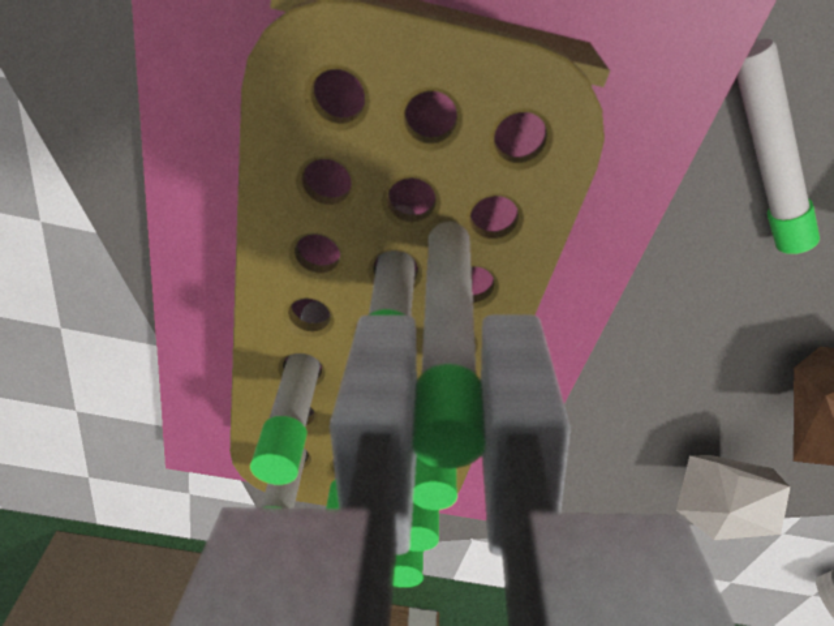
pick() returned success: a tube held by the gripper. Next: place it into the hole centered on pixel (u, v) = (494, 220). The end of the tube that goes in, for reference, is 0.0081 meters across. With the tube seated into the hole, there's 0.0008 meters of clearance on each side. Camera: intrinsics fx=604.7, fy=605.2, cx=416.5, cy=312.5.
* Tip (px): [449, 237]
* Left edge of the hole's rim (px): [469, 222]
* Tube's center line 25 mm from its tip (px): [448, 313]
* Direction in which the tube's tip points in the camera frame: [0.04, -0.61, 0.79]
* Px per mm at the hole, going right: 5.0
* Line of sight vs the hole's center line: 29°
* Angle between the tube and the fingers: 10°
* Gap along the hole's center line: 1.5 mm
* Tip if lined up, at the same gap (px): [494, 224]
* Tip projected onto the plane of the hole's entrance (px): [449, 233]

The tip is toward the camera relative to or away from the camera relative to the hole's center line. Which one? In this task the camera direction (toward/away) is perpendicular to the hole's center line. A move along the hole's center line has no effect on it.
Away

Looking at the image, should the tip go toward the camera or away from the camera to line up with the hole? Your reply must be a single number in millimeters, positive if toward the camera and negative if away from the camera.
2.4

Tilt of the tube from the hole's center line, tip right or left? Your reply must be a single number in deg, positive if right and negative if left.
0
